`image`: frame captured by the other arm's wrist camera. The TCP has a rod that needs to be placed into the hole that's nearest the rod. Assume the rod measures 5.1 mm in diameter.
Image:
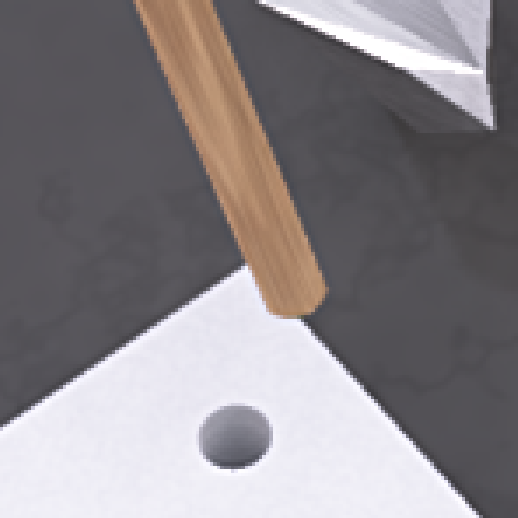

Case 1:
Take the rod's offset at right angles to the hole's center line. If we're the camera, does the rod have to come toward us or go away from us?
toward us
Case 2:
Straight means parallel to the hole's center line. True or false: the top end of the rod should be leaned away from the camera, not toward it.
False
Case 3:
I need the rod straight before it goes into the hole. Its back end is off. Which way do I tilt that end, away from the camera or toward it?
Toward the camera.
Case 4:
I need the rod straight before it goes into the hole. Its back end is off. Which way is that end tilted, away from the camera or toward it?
Away from the camera.
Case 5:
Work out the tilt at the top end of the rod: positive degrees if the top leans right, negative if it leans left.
-8°
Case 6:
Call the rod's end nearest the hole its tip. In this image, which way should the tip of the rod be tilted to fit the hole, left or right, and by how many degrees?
Left, 8 degrees
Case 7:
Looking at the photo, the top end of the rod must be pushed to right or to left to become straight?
right
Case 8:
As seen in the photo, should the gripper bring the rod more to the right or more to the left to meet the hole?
It should bring it more to the left.
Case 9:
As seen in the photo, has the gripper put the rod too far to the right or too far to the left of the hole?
It has put it too far to the right.
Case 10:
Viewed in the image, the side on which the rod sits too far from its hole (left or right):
Right
